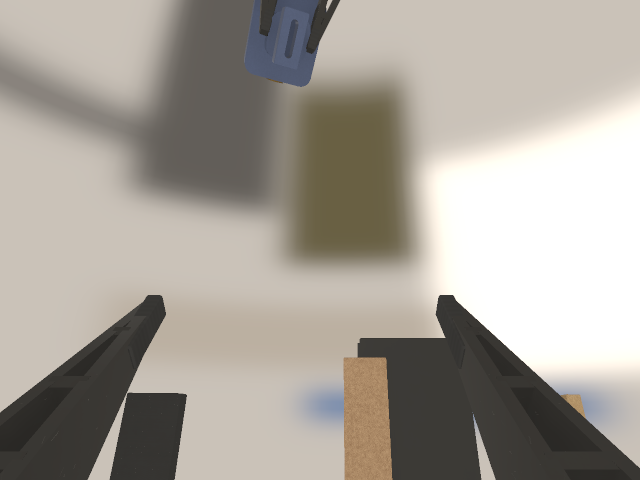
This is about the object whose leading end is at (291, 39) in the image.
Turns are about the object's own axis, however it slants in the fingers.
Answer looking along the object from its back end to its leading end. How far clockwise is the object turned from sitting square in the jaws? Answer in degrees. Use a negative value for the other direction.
4.7
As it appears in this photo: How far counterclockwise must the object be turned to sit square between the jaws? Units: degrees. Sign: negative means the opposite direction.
-4.7
